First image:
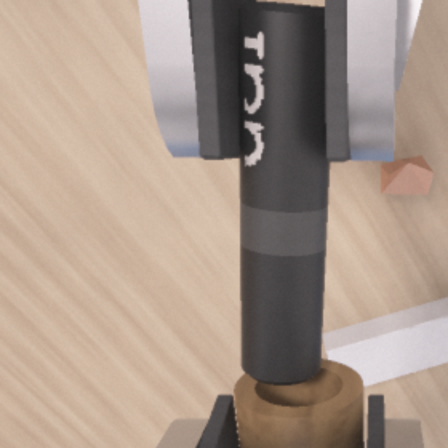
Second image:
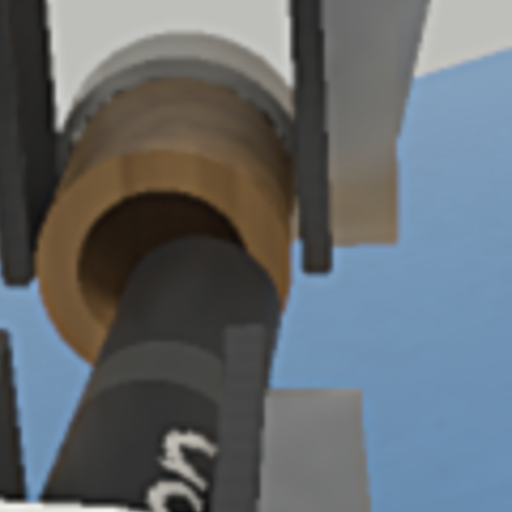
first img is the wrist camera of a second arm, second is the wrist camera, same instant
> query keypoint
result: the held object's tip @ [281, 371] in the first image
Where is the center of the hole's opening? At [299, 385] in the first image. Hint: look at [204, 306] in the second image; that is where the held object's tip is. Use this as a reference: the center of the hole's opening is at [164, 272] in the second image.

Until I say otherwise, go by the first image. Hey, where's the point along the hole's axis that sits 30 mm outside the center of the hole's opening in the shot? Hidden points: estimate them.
[285, 167]

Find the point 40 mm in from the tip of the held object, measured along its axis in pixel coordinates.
[287, 67]

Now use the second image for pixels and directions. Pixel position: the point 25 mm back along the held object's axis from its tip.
[152, 471]

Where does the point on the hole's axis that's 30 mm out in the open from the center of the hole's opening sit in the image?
[130, 453]

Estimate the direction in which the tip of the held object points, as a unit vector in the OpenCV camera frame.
[0.06, -0.37, 0.93]

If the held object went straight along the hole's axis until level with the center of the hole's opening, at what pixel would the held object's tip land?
[204, 300]

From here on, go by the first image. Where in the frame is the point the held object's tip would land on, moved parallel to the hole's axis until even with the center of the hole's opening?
[281, 377]

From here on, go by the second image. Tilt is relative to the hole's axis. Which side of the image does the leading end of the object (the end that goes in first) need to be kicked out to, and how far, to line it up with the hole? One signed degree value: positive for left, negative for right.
4.0°

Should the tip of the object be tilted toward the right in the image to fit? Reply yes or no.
no

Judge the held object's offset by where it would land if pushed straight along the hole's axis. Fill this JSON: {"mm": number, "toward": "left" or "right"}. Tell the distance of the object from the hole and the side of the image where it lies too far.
{"mm": 3, "toward": "right"}

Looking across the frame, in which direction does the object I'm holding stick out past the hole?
To the right.

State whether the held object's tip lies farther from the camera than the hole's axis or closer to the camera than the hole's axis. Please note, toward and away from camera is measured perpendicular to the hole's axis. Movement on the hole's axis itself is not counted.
farther

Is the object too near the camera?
No

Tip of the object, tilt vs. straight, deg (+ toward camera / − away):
2.8°

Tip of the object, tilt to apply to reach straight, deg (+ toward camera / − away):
-2.8°
